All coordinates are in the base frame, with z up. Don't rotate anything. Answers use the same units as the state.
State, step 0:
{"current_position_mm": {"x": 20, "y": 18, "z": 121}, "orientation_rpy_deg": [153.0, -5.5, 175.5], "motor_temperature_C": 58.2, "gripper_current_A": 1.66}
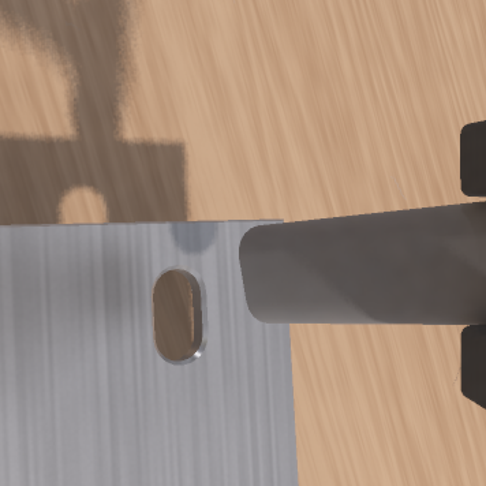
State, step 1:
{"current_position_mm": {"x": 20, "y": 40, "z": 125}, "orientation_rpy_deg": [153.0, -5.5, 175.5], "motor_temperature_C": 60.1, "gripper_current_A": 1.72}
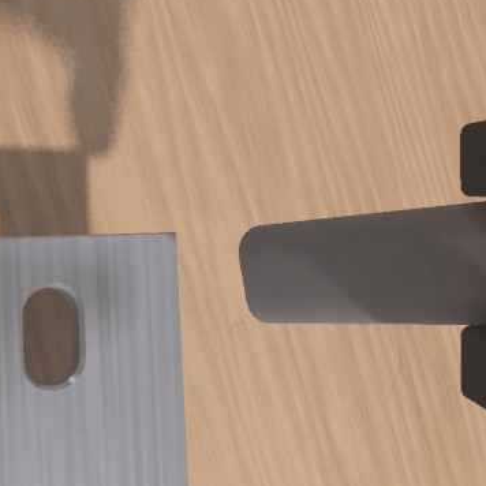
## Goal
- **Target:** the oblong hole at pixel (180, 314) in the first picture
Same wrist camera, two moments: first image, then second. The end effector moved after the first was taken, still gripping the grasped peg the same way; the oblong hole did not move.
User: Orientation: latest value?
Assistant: [153.0, -5.5, 175.5]

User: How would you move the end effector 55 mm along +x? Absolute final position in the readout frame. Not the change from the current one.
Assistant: {"x": 75, "y": 40, "z": 125}

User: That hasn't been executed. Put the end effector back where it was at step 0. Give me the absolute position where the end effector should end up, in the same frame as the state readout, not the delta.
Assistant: {"x": 20, "y": 18, "z": 121}
